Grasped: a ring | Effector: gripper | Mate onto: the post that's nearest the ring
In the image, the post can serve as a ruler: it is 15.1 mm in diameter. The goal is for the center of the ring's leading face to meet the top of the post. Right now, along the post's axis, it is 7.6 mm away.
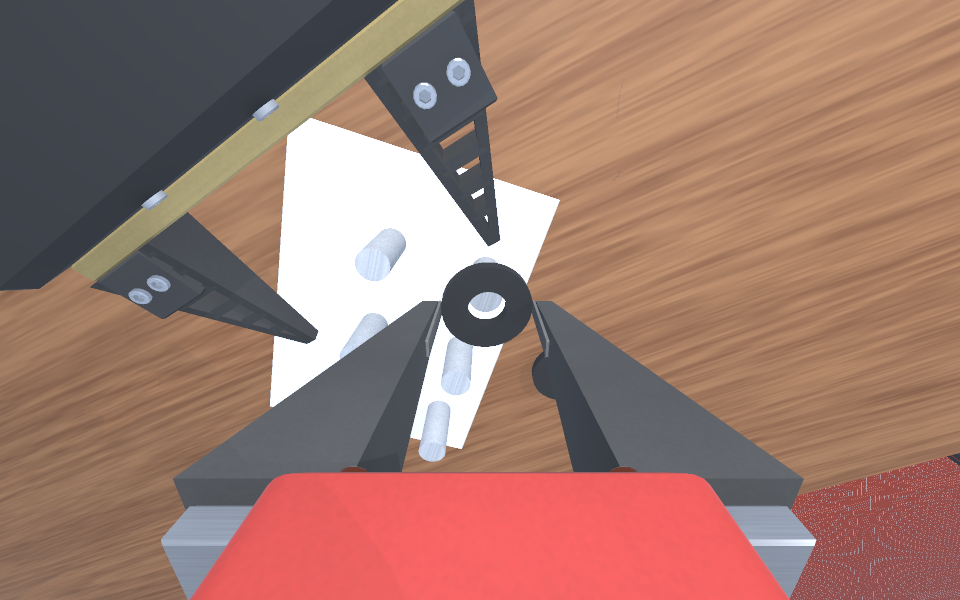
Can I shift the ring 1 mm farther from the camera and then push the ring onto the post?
No. Tilt the ring's tail end 5° left and 3° closer to the camera, pivoting on its leading end. Then make that move, and slide it straight on.
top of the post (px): [485, 297]
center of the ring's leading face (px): [486, 302]
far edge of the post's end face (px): [485, 312]
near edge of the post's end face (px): [485, 281]
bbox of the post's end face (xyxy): [468, 281, 502, 311]
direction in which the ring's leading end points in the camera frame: [-0.09, -0.47, 0.88]
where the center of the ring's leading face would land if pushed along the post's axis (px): [486, 295]
